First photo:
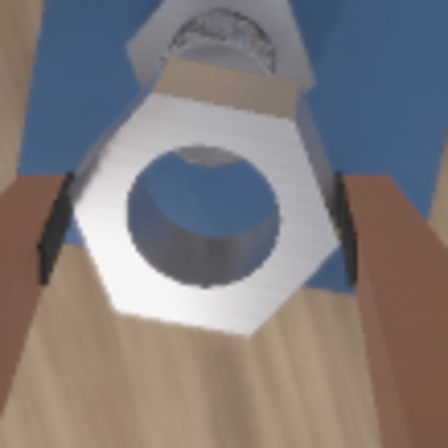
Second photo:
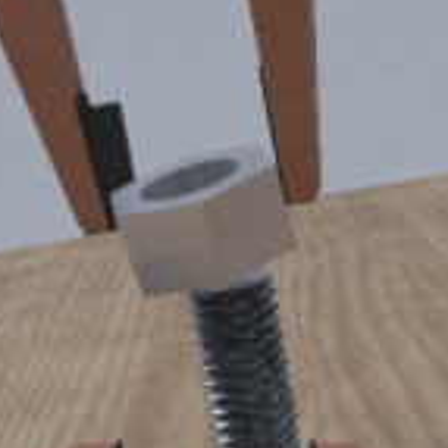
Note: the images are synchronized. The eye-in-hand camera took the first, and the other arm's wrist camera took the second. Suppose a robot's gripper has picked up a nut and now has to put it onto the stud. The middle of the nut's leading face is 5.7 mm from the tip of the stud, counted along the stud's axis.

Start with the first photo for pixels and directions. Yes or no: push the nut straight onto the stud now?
No. Swing the nut's rear end 5° right and 11° up in the image, pivoting on its leading end. Shift the nut 9 mm up in the image. Then push it straight on.
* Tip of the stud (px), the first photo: (213, 103)
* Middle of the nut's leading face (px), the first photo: (215, 172)
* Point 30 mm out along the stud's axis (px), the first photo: (207, 135)
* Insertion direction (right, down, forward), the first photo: [0.00, -0.18, 0.98]
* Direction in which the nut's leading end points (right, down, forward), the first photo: [0.08, -0.35, 0.93]
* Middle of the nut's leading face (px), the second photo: (214, 258)
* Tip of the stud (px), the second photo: (228, 275)
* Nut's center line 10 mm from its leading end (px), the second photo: (200, 212)
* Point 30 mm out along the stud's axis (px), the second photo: (203, 132)
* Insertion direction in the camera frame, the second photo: [0.16, 0.93, 0.32]
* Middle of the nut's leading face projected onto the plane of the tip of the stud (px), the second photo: (219, 285)
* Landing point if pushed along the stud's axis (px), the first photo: (216, 165)
